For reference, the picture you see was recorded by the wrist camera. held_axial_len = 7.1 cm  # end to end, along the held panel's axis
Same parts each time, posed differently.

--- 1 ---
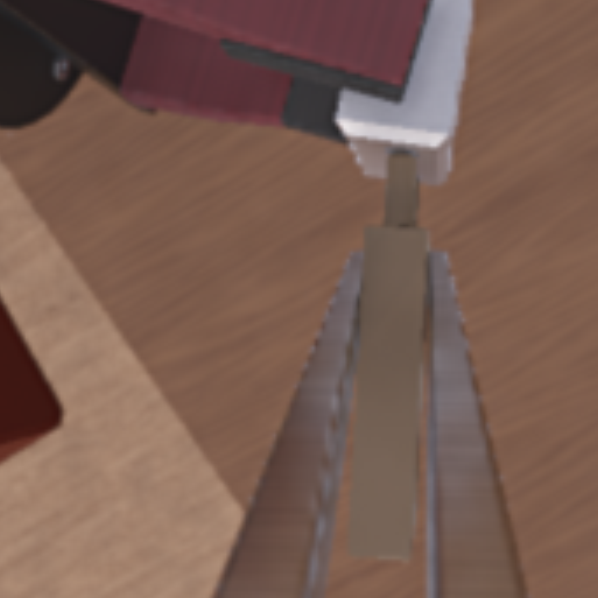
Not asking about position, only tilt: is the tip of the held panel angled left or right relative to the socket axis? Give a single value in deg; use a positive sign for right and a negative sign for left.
-6

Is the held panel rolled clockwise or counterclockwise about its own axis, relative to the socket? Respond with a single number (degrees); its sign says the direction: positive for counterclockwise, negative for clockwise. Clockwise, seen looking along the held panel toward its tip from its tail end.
0
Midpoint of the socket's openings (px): (404, 165)

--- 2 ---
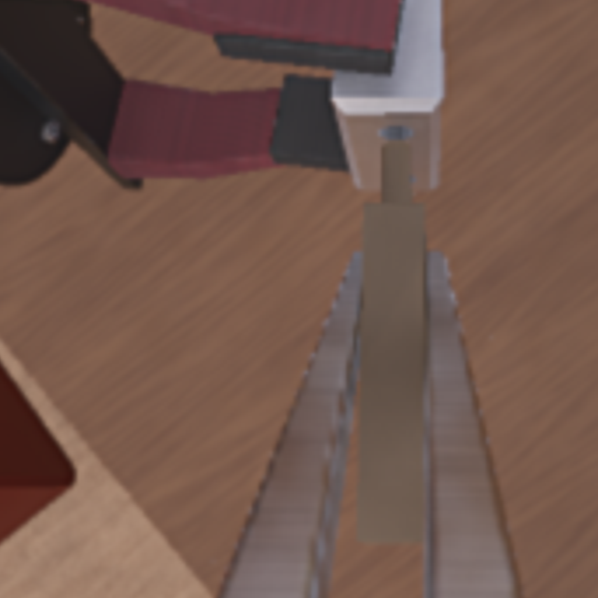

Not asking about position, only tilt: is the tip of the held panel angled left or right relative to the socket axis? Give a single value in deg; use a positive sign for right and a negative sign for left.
0

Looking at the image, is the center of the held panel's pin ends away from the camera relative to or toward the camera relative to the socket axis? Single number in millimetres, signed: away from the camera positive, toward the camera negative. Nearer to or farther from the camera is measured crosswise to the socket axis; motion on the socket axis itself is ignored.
0

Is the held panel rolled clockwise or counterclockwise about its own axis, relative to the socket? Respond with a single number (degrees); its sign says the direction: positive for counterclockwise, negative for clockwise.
0
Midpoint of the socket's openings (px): (398, 157)

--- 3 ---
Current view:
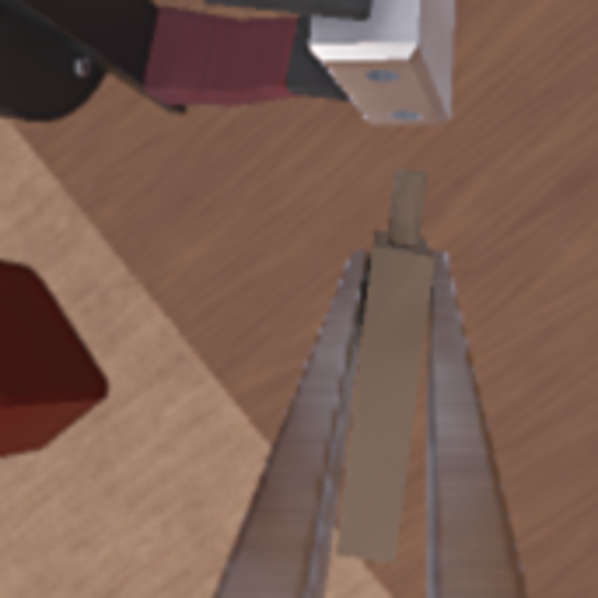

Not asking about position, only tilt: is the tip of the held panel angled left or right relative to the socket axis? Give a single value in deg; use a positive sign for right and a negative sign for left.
4

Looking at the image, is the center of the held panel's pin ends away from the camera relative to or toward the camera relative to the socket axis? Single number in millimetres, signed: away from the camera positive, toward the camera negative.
-5

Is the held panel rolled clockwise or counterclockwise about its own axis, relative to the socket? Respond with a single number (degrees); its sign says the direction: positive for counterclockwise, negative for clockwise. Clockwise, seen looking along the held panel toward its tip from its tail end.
-13
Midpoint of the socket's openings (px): (394, 97)

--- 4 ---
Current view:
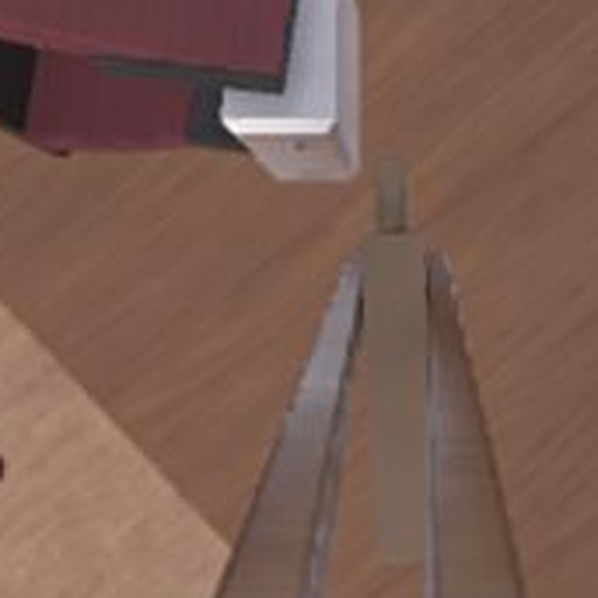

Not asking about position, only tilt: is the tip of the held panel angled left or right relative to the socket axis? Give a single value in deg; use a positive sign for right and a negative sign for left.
-4

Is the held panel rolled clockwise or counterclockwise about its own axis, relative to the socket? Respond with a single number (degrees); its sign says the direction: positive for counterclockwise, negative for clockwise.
0
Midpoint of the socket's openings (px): (306, 161)

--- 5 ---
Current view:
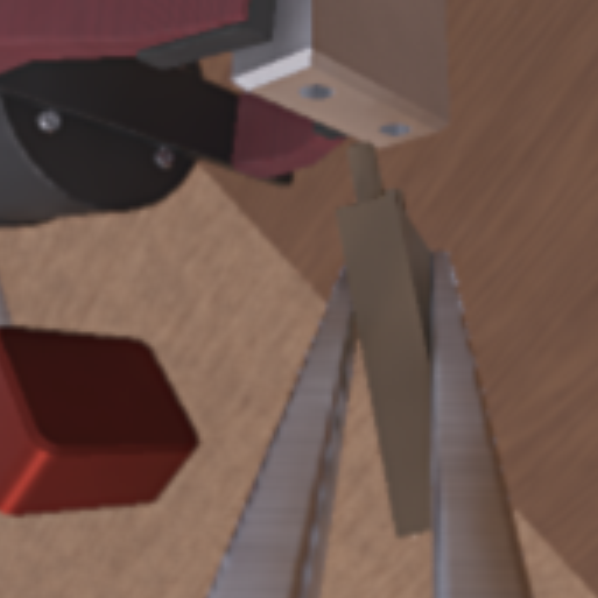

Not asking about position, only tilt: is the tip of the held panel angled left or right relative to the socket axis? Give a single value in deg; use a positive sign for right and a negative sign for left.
-9

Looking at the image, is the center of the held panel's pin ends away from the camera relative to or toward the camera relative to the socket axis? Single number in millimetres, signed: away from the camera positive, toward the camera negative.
7

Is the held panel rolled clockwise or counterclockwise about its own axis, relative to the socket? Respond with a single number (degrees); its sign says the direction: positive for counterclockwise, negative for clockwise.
-24
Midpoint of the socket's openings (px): (357, 112)

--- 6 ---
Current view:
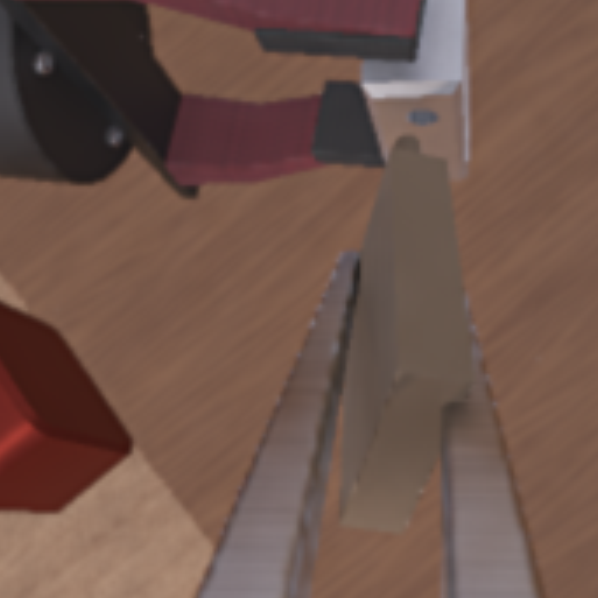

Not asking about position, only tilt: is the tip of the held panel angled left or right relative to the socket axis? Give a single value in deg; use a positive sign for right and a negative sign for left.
-2

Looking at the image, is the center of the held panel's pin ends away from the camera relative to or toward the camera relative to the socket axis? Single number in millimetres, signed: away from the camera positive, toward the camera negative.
1

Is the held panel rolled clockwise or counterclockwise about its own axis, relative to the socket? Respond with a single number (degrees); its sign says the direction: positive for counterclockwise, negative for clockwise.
-22
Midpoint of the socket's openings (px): (427, 144)

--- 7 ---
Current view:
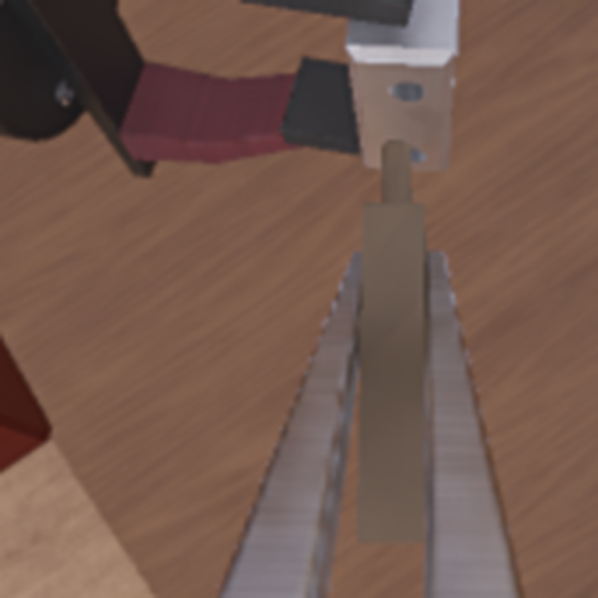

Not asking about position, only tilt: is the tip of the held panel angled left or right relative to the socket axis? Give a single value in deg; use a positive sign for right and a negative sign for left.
-4

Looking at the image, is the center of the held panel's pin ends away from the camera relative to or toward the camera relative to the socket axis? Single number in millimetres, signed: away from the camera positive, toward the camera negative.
4

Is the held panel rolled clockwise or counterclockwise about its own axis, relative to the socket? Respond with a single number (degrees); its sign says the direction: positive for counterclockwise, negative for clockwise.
0
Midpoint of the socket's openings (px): (409, 126)

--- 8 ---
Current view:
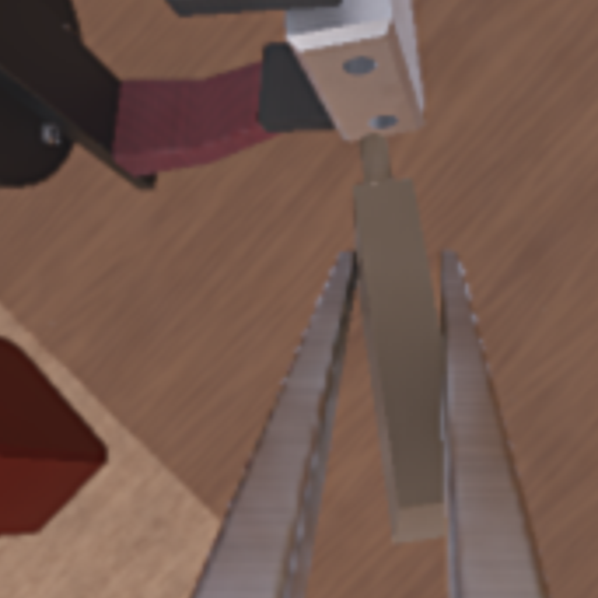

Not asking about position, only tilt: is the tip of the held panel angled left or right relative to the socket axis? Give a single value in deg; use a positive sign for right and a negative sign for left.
-3

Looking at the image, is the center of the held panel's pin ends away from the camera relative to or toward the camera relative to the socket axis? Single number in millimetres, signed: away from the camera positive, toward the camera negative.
7

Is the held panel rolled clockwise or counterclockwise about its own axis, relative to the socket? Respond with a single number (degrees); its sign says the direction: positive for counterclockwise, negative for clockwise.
-12
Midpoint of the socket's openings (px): (372, 96)
